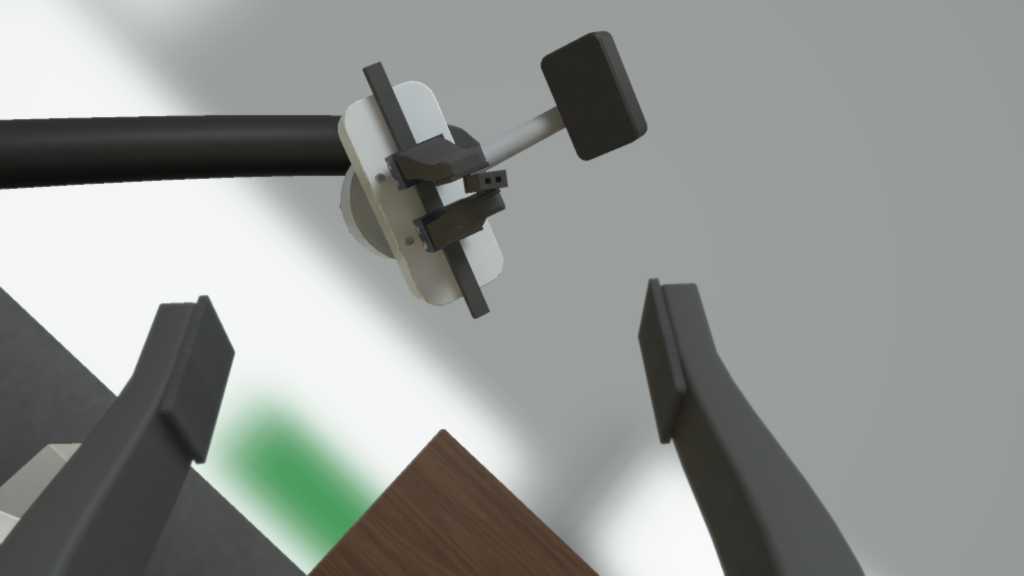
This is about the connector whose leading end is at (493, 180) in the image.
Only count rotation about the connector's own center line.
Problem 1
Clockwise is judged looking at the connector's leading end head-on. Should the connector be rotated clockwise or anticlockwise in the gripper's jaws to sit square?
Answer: anticlockwise

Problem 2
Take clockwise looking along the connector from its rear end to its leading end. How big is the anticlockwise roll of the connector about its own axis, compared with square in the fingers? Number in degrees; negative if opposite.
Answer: +16
